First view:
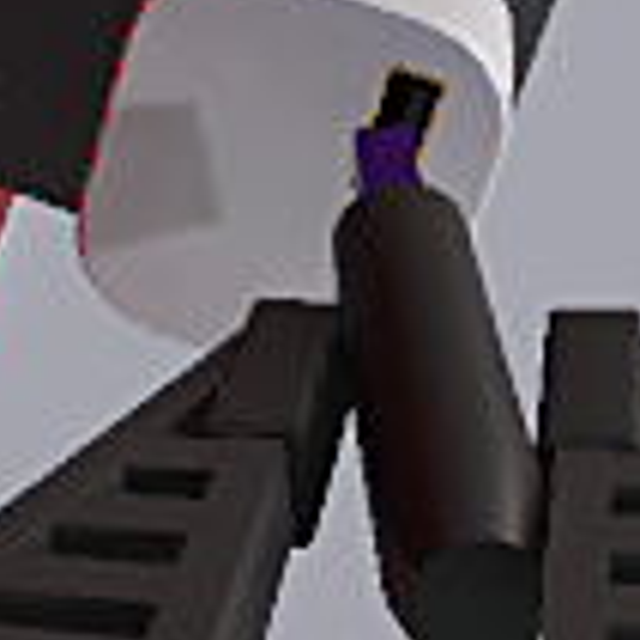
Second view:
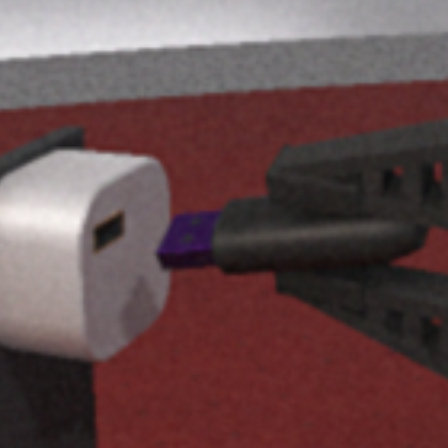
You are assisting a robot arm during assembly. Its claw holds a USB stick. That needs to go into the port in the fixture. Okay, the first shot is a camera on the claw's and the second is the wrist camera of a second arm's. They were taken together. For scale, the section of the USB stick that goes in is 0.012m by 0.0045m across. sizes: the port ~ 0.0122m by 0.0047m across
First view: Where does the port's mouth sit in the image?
(396, 136)
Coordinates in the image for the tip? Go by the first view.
(383, 190)
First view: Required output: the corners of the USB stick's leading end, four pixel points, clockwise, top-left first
(352, 128), (407, 123), (413, 250), (359, 255)
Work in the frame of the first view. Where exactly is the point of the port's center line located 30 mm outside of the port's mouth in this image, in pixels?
(369, 305)
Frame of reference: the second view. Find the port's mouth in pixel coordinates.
(108, 231)
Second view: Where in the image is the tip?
(168, 242)
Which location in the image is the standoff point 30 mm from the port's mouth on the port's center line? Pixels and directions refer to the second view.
(256, 249)
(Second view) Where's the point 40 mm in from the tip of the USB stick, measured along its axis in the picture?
(373, 224)
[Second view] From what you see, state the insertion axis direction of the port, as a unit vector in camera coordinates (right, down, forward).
[-0.91, -0.15, 0.39]
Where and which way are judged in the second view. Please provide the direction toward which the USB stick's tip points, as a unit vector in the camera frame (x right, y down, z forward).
[-0.89, 0.04, 0.45]
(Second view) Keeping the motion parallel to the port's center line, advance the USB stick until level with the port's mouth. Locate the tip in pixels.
(107, 235)
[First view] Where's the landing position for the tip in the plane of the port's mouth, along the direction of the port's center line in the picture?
(393, 127)
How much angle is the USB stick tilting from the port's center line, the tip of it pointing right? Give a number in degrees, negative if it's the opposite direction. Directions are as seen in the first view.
-10.9
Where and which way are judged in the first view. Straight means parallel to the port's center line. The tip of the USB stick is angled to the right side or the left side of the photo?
It is angled to the left side.
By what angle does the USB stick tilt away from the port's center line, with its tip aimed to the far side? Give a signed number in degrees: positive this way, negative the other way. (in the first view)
-2.9
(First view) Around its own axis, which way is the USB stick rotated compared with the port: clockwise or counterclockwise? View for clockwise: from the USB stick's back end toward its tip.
Counterclockwise
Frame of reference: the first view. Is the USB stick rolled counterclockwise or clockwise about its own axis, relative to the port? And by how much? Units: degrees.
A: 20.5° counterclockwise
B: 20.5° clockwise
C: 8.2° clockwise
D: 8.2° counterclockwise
A
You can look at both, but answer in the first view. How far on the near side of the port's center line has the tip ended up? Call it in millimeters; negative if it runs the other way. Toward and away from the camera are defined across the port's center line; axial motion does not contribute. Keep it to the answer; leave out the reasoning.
0.8
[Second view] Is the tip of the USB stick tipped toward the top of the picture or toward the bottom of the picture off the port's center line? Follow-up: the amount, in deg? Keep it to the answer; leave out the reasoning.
Down, 10.9°
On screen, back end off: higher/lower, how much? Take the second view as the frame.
Higher, 10.9°
